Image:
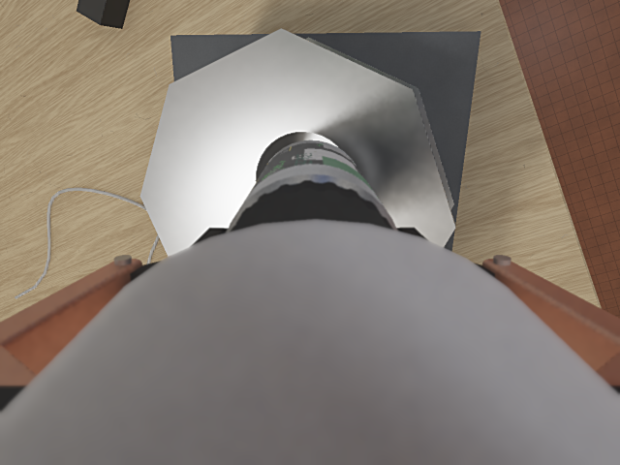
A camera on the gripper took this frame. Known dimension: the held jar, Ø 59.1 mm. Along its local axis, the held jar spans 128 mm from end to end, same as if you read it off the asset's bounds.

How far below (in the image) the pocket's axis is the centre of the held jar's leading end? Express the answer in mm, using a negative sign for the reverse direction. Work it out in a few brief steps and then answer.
Leading end at (311, 192), pocket at (303, 184)
Gap along the axis ≈ 13.9 mm
Pushed straight in, it lands at (317, 186)
Its miss has a component of 1.2 px toward the bottom of the picture
Scale that way ≈ 1.62 px/mm
Offset = 1.2 / 1.62 = 0.7 mm
So: 0.7

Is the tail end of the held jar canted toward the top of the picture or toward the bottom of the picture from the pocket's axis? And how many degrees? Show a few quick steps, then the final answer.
Leading end at (311, 192)
50 mm back along its center line: (311, 214)
If it were straight, that would be at (281, 216)
The difference has a component of 3.2 px toward the top of the picture
At about 2.05 px/mm, that's 3.2 / 2.05 = 1.6 mm
Its tail end leans asin(1.6 / 50) = 2° that way, so its leading end points toward the bottom of the picture
So: up, 2°

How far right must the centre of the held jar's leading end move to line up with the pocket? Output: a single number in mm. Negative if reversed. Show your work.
Leading end at (311, 192), pocket at (303, 184)
Gap along the axis ≈ 13.9 mm
Pushed straight in, it lands at (317, 186)
Its miss has a component of 14.5 px right
Scale that way ≈ 1.59 px/mm
Offset = 14.5 / 1.59 = 9.1 mm
So: -9.1

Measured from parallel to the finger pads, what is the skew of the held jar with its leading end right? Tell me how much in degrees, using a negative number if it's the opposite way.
0
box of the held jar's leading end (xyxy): [263, 143, 358, 237]
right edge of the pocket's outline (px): (354, 188)
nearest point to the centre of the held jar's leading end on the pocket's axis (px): (296, 189)
